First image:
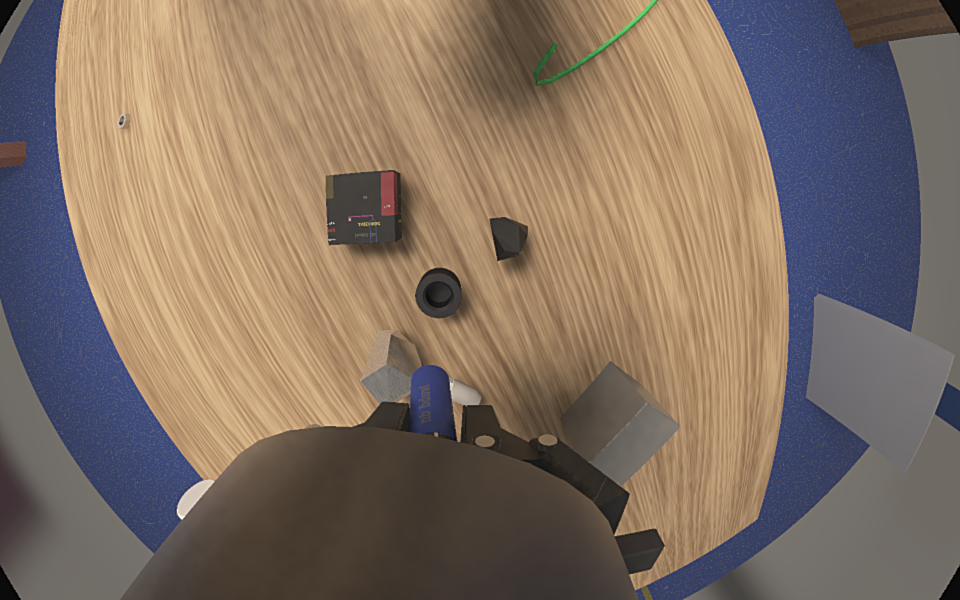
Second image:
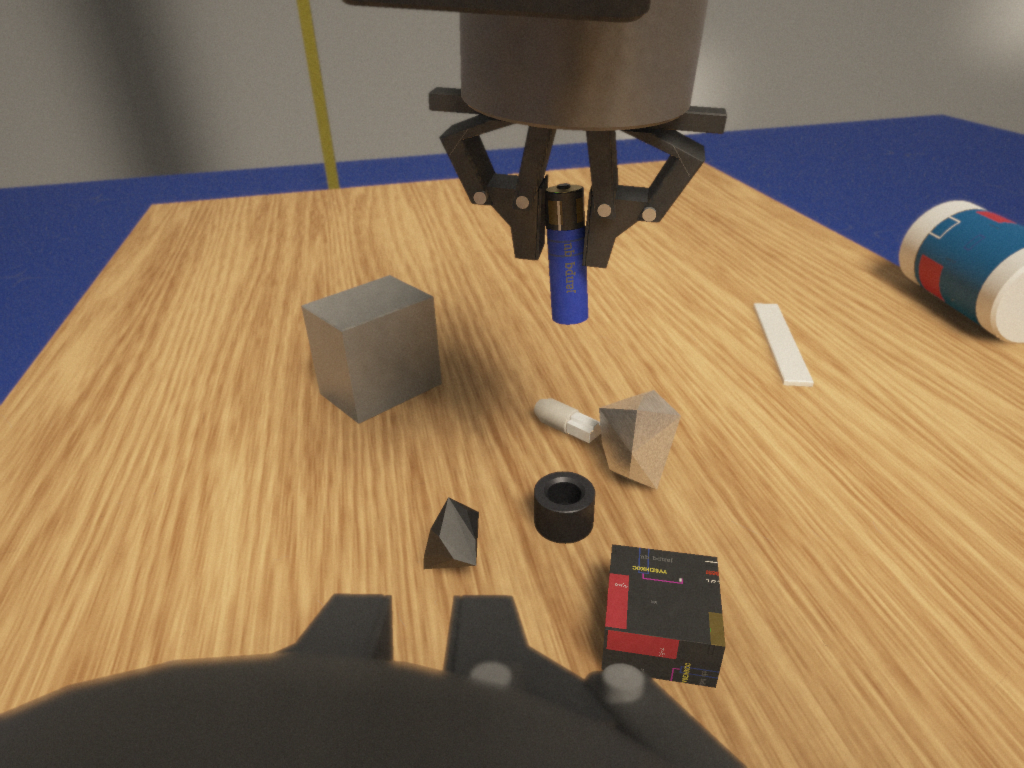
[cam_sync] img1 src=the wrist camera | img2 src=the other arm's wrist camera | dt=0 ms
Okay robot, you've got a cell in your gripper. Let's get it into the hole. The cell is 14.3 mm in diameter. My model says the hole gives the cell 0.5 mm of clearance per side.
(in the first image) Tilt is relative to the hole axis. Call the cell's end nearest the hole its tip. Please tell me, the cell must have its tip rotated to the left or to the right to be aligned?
To the right.
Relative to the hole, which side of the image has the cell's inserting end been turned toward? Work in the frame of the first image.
Left
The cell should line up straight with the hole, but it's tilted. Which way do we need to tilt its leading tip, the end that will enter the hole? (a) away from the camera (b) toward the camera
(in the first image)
a
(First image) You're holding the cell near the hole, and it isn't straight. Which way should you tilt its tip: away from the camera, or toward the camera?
away
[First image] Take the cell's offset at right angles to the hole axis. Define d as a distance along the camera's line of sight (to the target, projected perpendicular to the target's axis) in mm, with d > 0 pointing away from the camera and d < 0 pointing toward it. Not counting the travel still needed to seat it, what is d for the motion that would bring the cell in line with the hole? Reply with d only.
-10
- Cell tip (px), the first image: [430, 380]
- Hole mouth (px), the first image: [438, 296]
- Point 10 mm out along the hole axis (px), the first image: [437, 301]
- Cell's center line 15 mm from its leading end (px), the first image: [431, 405]
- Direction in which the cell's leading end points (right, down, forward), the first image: [-0.14, -0.35, 0.93]
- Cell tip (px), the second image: [570, 318]
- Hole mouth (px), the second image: [564, 490]
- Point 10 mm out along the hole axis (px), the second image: [564, 473]
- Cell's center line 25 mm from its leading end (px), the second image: [567, 256]
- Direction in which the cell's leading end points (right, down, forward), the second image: [0.09, 0.88, 0.46]
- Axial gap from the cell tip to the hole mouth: 80 mm
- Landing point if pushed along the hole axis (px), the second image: [566, 475]
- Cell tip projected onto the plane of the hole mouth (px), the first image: [439, 312]
